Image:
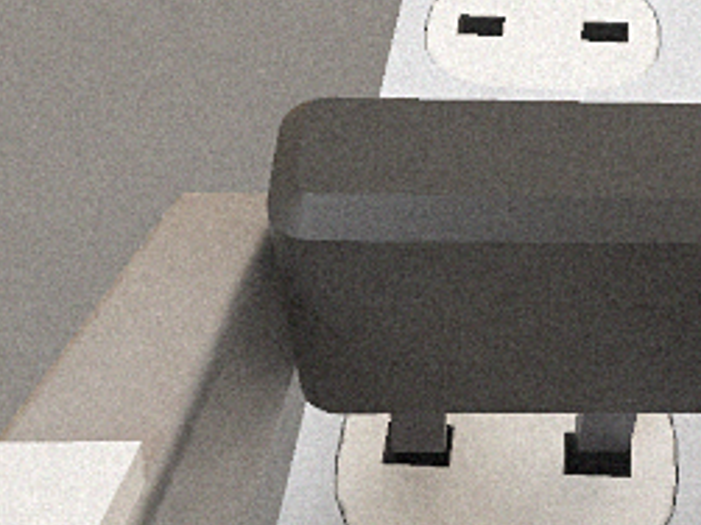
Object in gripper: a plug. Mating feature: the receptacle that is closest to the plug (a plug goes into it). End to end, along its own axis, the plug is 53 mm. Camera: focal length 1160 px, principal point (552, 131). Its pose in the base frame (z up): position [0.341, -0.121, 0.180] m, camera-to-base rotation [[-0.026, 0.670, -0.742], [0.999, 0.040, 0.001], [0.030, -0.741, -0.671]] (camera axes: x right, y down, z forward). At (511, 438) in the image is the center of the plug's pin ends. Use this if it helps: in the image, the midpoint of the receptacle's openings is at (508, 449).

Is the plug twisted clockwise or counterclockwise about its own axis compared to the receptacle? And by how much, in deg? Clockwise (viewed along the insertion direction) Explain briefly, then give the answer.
Across its tip, its midline runs from (393, 438) to (627, 437)
Matched to the receptacle, that would run from (394, 429) to (627, 447)
So it's rolled about 5° counterclockwise
Final answer: Counterclockwise, 5°

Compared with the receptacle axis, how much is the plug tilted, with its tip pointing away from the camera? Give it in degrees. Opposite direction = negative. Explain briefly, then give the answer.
If it were straight, the plug would be seen about 33° from end-on
It's seen about 27° from end-on
Its back end leans 33 - 27 = 6° closer to the camera, so its tip points farther from the camera
Final answer: 6

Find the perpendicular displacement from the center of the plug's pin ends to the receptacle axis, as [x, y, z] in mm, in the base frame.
[0.2, -0.4, 0.0]

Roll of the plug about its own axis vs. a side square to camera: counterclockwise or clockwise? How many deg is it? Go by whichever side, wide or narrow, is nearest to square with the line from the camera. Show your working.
Across its tip, its midline runs from (393, 438) to (627, 437)
Square to the camera, that would run from (394, 429) to (627, 447)
So it's rolled about 5° counterclockwise
Final answer: Counterclockwise, 5°

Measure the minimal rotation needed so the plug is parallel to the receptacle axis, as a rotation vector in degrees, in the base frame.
[2, -5, 0]

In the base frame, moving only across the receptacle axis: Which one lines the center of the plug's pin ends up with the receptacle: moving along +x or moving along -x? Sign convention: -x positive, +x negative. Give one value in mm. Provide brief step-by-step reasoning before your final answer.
Move right ≈ -0.4 mm, along [-0.05, 1.00, 0.00]
Move farther from the camera ≈ -0.2 mm, along [-1.00, -0.05, 0.00]
x: -0.4 × -0.05 + -0.2 × -1.0 = 0.2 mm
Final answer: -0.2

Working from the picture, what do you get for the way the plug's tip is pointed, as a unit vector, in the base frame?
[-0.10, -0.04, -0.99]

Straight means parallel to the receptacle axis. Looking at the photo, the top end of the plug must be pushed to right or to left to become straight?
left

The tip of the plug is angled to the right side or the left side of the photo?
It is angled to the left side.

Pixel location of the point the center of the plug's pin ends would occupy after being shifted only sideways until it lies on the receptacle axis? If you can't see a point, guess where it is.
(508, 439)

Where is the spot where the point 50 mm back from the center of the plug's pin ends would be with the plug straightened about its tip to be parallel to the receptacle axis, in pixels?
(514, 133)

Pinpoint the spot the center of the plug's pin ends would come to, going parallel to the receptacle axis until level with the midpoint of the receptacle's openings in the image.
(511, 447)
